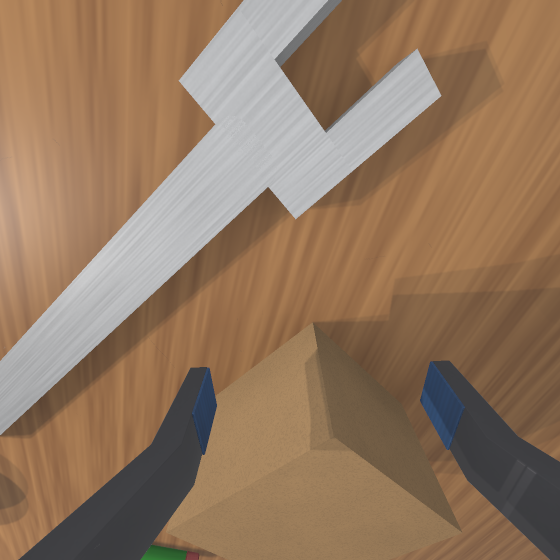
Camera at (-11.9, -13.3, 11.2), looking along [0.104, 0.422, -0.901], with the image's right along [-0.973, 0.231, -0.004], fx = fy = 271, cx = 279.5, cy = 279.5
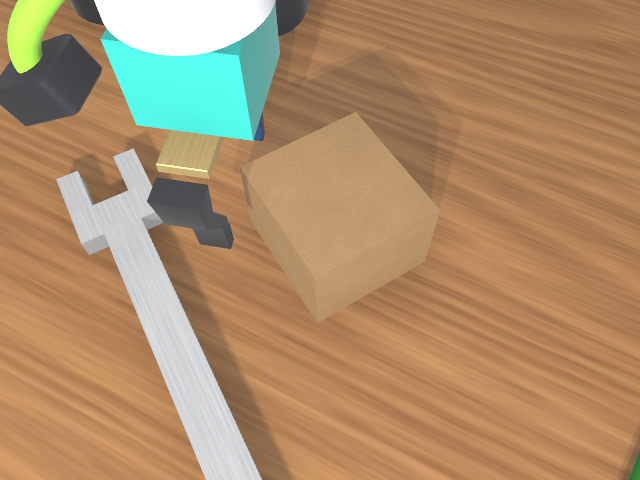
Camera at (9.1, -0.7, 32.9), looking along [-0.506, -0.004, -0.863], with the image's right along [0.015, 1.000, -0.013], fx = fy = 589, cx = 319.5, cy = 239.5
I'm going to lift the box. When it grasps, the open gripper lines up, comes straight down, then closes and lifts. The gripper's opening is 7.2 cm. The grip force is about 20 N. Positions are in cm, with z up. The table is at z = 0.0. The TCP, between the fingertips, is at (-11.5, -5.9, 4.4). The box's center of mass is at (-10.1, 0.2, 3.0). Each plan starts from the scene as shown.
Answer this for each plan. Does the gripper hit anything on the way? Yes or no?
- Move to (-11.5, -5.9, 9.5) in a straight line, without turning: No
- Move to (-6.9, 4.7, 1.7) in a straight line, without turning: Yes
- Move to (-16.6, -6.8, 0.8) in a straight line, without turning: No
